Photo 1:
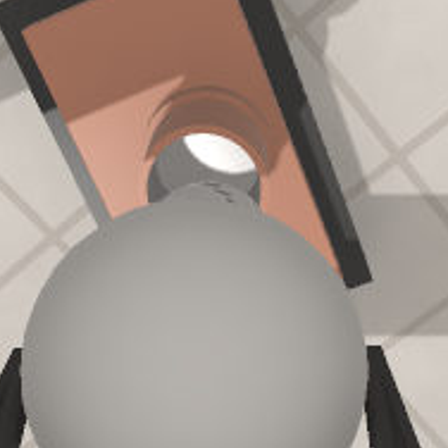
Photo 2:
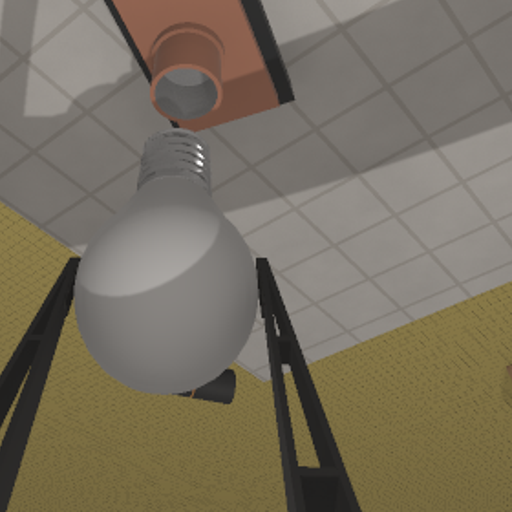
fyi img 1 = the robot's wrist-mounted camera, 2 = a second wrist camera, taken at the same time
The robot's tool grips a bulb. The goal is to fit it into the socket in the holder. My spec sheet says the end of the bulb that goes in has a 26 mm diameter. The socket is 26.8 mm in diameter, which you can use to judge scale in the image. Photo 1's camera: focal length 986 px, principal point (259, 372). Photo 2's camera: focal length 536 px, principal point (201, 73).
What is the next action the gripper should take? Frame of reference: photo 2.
Move the bulb 2.2 mm to the right and 1.0 mm toward the viewer. Then slide it straight in.
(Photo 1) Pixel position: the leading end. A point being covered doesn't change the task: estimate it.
(208, 240)
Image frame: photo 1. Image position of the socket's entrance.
(204, 190)
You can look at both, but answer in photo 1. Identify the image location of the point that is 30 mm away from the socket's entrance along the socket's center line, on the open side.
(198, 234)
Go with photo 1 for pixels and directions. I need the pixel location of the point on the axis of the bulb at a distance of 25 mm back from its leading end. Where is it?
(204, 289)
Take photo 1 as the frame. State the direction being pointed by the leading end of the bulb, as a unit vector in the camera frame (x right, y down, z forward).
[-0.01, -0.46, 0.89]
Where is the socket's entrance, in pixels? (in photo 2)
(186, 94)
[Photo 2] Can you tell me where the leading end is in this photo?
(176, 153)
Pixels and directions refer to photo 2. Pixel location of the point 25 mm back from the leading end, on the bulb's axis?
(173, 203)
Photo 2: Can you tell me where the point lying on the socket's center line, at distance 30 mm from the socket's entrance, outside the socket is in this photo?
(183, 140)
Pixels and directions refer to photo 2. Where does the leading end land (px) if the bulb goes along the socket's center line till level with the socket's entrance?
(180, 96)
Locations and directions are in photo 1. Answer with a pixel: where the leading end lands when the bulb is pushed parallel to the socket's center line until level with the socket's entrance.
(213, 187)
